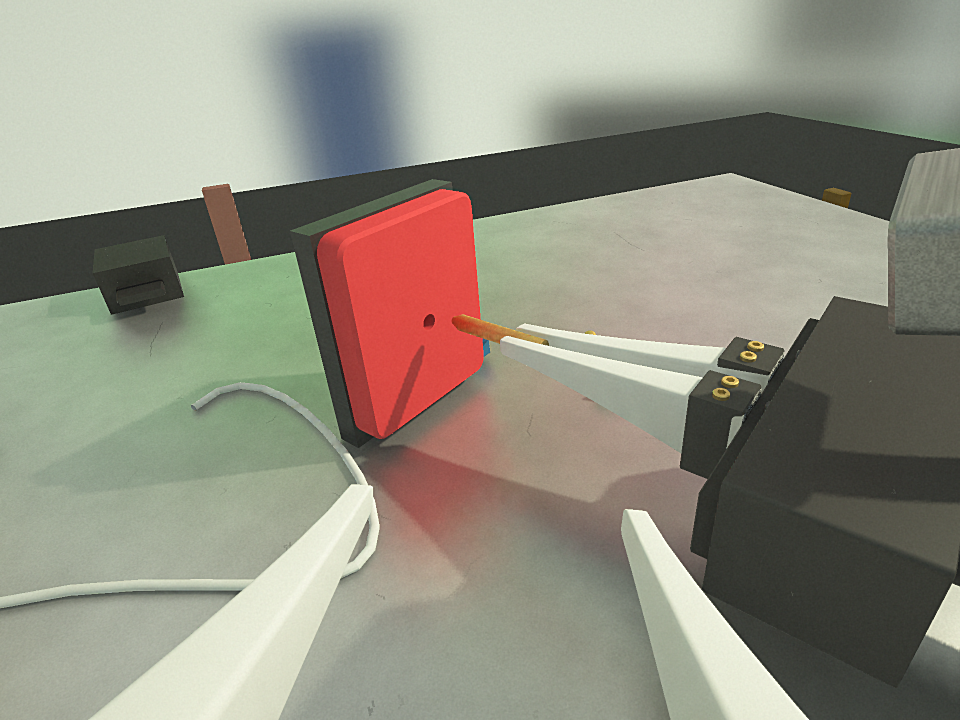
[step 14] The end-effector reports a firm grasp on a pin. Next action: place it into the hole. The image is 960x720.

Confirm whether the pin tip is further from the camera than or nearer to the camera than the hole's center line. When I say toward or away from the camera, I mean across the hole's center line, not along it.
further
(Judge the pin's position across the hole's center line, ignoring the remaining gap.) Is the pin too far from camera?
Yes
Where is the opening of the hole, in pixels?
[429, 322]
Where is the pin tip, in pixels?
[454, 320]
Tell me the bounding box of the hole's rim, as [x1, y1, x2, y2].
[423, 313, 434, 330]
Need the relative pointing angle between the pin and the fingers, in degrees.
0
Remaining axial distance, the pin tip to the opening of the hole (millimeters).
12.0 mm
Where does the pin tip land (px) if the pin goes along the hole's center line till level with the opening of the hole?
[434, 314]
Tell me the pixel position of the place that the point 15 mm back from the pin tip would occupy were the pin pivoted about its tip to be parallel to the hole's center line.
[479, 328]
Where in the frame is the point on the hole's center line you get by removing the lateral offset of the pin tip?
[448, 328]
